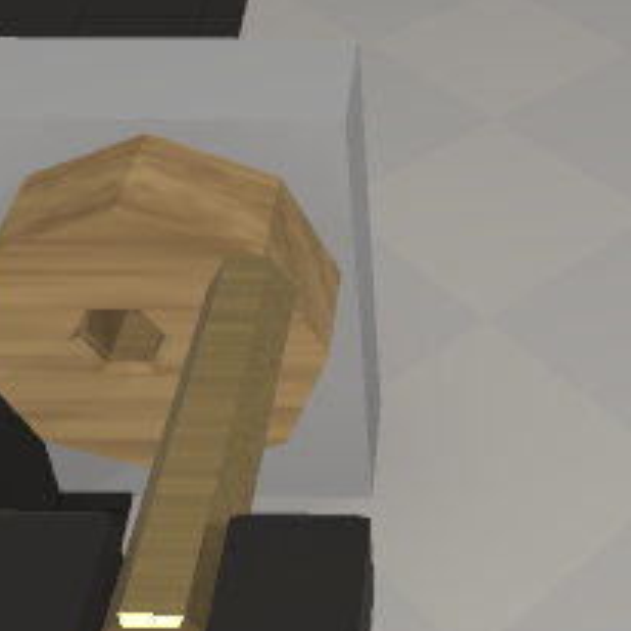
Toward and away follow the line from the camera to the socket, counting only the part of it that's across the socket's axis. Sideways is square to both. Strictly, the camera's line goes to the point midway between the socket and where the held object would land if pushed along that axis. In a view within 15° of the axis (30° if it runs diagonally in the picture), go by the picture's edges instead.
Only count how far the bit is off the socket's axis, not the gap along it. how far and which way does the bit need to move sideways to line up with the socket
12.4 mm left
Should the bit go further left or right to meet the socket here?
left
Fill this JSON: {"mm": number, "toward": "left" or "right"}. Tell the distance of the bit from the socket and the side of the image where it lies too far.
{"mm": 12.4, "toward": "right"}
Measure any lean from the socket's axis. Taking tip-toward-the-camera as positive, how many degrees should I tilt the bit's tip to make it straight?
2 degrees
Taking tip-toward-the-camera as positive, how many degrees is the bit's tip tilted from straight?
-2 degrees
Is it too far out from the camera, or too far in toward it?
Too far in toward the camera, 19.5 mm.
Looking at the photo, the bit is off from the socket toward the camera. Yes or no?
Yes
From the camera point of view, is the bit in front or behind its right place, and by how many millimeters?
In front, 19.5 mm
